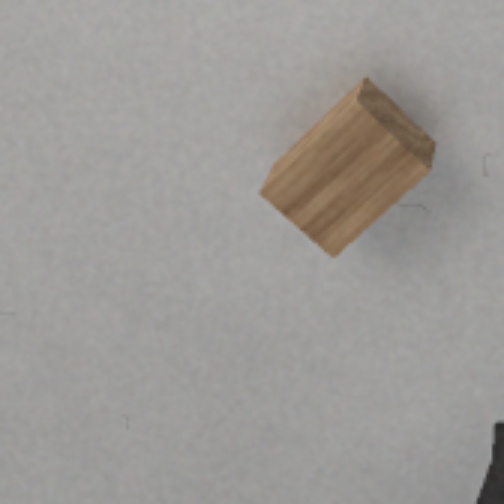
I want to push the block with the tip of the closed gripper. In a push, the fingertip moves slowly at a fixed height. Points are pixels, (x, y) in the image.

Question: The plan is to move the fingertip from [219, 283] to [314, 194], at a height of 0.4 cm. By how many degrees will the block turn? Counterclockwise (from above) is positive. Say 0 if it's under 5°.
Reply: 0
